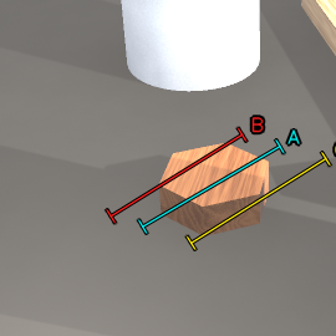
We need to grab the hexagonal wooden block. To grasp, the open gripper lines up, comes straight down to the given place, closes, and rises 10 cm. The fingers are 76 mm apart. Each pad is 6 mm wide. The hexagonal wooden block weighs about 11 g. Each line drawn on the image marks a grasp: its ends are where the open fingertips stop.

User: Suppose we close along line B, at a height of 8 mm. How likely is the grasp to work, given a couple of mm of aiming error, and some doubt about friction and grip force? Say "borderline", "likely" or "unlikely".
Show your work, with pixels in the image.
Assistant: Open fingertips: [110, 216] and [242, 134]
Way in: clear.
The fingers overlap it by 6 mm from their tips.
They only catch its edge, so the first finger pushes it aside.
Answer: unlikely
